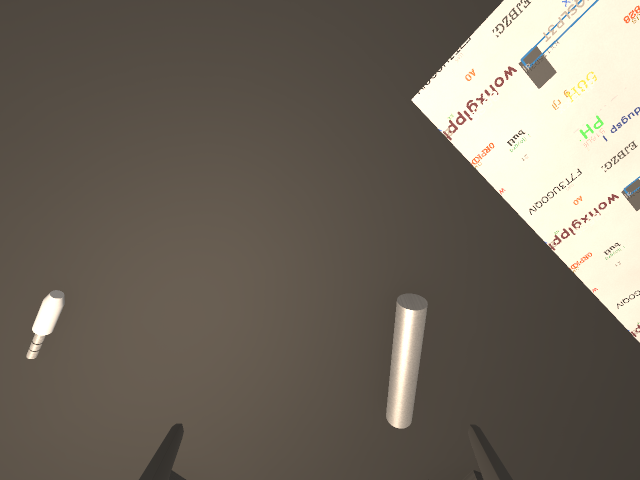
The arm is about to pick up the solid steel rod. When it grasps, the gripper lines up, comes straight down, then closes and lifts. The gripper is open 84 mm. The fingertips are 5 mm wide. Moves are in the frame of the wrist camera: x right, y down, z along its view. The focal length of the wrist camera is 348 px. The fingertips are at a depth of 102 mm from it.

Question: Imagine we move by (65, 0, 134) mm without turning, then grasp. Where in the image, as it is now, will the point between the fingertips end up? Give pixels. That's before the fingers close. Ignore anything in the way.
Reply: (417, 321)

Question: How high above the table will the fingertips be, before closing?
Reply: 7 mm

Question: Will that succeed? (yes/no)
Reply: yes

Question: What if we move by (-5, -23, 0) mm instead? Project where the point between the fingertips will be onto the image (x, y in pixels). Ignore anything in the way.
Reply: (307, 348)

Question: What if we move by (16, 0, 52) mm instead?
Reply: (358, 364)

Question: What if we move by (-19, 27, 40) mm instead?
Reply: (278, 442)
